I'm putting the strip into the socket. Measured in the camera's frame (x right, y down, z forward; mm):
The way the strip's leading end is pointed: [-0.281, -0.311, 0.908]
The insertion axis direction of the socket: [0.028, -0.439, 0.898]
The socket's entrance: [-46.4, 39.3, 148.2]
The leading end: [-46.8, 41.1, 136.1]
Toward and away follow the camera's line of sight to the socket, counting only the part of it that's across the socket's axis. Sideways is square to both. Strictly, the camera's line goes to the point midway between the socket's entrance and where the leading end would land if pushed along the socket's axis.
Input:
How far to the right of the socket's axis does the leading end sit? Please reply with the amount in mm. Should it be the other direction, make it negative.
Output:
-1.7

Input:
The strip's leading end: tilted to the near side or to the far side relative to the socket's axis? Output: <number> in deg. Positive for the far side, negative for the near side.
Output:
15

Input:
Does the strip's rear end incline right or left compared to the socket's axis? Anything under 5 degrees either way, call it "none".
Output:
right

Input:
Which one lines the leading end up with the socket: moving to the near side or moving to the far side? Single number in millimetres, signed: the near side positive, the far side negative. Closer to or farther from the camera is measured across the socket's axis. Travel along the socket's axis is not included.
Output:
-3.2
